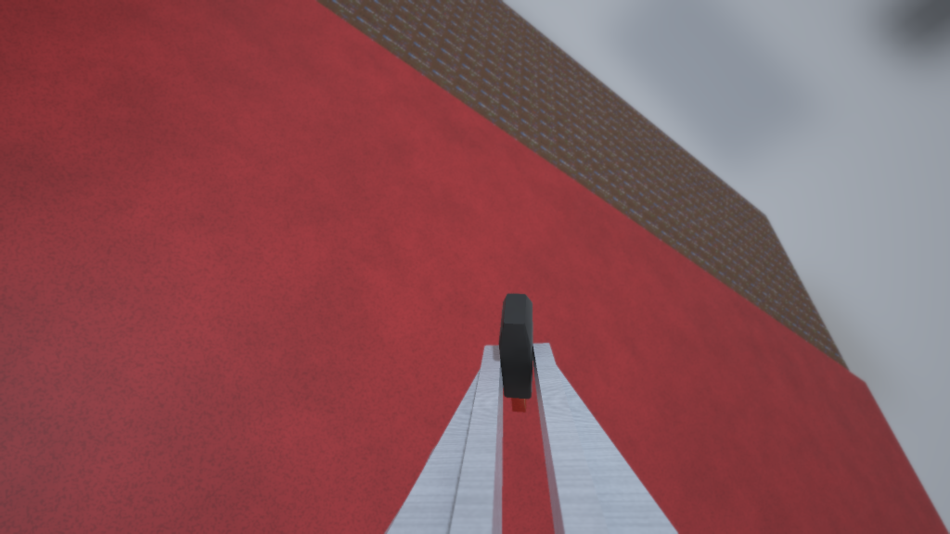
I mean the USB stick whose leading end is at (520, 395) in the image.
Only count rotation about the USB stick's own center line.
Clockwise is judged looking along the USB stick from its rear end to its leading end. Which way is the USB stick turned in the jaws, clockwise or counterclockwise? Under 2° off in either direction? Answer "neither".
clockwise
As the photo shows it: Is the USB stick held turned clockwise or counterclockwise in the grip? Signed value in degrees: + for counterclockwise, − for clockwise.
-6
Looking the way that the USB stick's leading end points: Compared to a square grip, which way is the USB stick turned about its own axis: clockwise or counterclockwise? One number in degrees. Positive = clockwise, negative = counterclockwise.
+6
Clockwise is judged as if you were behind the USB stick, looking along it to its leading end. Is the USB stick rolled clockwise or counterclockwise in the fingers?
clockwise
